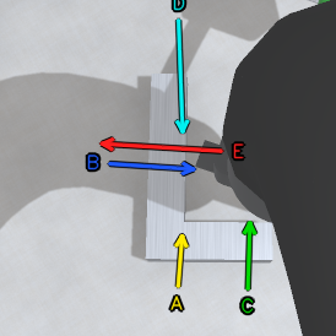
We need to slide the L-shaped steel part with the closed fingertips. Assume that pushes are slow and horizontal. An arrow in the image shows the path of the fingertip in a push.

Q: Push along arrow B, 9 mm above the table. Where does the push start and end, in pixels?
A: From (110, 163) to (193, 169)

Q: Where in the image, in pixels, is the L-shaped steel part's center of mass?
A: (186, 190)

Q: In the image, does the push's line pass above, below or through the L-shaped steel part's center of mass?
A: Above it

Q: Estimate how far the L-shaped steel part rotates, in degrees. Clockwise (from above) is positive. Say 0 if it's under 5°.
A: 21
